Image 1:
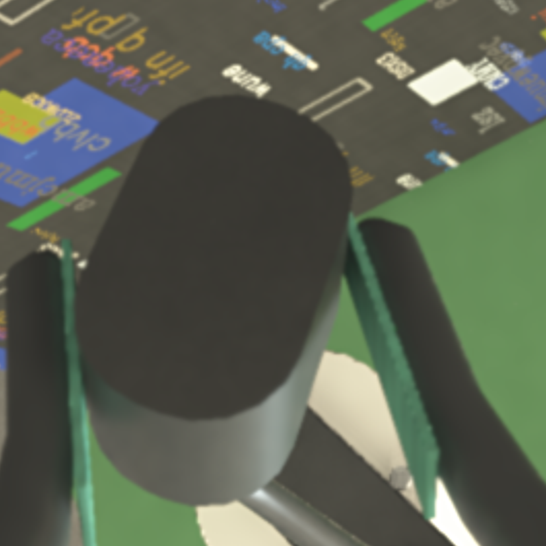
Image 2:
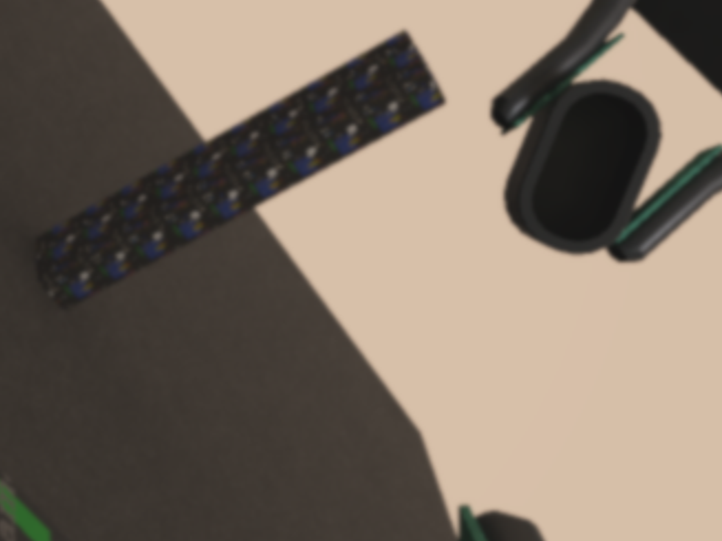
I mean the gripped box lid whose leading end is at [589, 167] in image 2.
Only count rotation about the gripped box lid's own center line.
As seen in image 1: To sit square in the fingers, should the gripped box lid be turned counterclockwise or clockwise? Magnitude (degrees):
counterclockwise, 29°

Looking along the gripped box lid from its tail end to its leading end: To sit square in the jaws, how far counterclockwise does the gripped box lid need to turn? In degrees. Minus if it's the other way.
+29

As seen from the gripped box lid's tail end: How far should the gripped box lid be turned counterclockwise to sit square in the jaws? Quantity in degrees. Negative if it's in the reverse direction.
+29

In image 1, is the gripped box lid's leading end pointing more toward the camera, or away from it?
away
